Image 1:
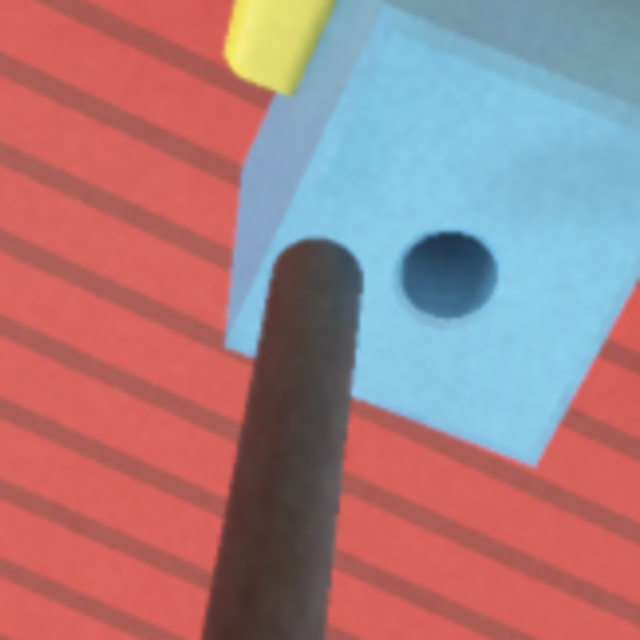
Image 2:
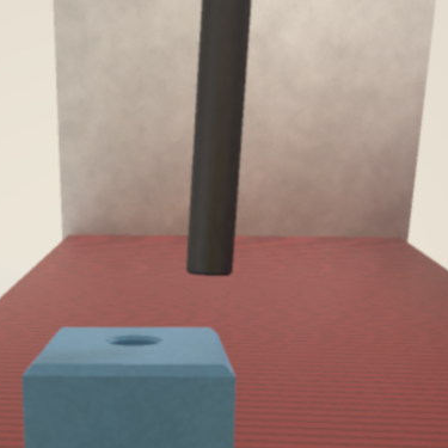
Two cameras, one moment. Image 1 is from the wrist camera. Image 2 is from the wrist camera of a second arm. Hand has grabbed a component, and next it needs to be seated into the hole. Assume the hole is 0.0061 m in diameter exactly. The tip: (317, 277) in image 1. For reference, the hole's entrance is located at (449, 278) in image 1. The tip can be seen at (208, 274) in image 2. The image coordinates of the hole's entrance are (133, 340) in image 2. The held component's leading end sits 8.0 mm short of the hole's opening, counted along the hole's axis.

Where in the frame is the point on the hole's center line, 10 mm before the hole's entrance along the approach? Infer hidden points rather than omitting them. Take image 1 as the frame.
(456, 349)
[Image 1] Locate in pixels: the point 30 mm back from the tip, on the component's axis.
(278, 535)
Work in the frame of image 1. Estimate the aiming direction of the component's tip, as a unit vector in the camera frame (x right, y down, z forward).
[0.12, -0.44, 0.89]
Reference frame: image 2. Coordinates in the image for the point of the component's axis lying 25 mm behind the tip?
(223, 48)
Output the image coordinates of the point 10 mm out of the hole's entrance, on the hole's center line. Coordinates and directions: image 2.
(133, 256)
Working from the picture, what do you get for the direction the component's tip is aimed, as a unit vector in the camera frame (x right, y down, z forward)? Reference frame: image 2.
[-0.04, 0.98, 0.19]
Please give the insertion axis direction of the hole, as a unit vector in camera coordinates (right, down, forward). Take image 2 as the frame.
[0.01, 0.98, 0.21]
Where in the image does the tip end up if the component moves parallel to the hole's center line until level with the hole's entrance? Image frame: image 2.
(207, 340)
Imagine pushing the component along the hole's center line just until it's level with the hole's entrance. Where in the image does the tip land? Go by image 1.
(318, 223)
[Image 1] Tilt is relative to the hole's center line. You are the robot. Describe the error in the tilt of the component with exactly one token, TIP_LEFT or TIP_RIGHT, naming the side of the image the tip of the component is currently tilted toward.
TIP_RIGHT
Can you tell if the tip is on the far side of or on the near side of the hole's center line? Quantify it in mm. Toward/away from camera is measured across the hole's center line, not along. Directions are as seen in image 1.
near side, 4.1 mm
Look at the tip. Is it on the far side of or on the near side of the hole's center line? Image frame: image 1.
near side
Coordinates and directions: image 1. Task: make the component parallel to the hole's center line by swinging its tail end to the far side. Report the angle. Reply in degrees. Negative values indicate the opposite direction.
0
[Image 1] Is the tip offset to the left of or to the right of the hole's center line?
left
